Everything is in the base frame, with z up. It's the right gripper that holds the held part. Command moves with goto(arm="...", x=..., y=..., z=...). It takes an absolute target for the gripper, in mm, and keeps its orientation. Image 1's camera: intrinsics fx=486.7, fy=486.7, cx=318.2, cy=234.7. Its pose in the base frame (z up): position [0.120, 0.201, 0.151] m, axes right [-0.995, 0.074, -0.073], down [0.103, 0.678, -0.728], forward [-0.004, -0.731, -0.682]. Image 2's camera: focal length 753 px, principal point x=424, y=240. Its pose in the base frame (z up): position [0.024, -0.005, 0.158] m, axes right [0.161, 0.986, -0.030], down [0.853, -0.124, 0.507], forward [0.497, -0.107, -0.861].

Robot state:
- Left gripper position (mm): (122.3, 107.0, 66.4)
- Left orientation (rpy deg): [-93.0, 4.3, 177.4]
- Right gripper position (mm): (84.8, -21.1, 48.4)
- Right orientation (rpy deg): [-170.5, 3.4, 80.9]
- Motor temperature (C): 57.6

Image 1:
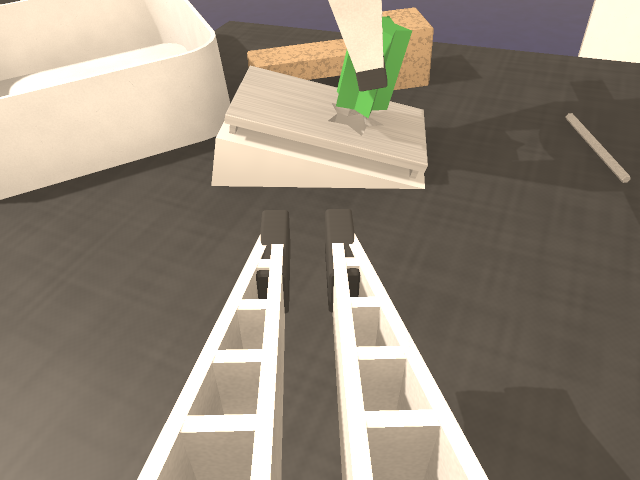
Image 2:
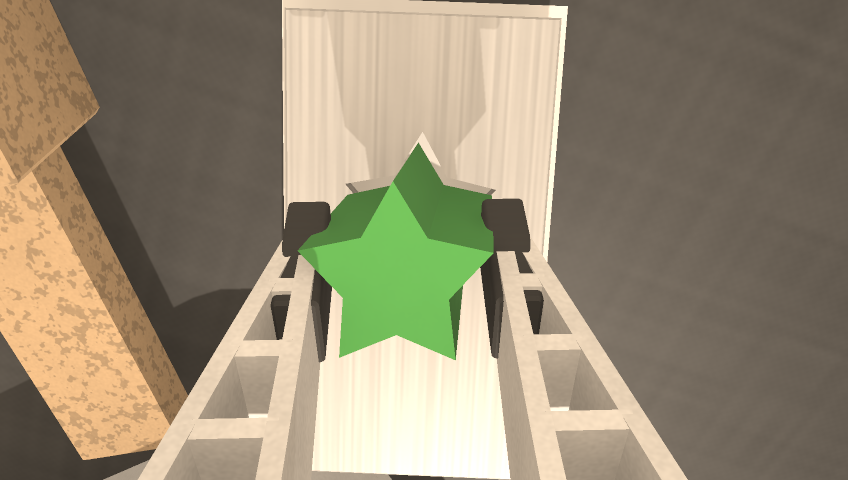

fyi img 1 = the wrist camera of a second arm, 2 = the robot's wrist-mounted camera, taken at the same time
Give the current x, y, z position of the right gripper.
(84.8, -21.1, 48.4)

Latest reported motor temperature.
57.6 C
